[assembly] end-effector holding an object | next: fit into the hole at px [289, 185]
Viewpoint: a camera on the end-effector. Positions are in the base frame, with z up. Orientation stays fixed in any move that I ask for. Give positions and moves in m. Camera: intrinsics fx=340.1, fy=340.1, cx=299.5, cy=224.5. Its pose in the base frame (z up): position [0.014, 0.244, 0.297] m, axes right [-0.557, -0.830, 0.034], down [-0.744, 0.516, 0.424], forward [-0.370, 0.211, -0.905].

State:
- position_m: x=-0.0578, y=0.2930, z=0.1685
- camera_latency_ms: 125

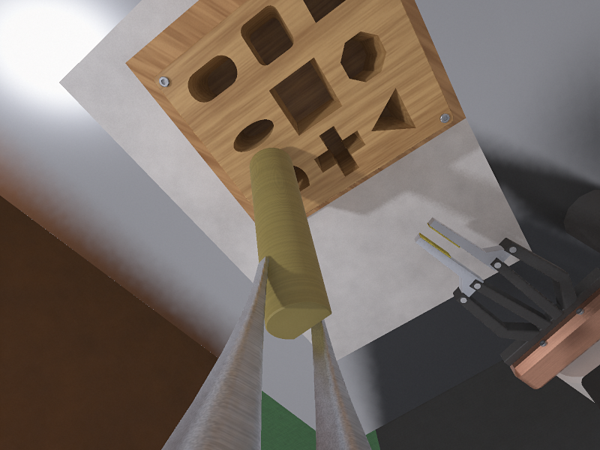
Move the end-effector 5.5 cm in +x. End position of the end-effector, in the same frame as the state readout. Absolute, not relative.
x=-0.0028, y=0.2930, z=0.1685
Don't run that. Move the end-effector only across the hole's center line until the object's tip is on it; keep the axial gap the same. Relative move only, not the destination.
x=-0.0186, y=-0.0010, z=0.0000
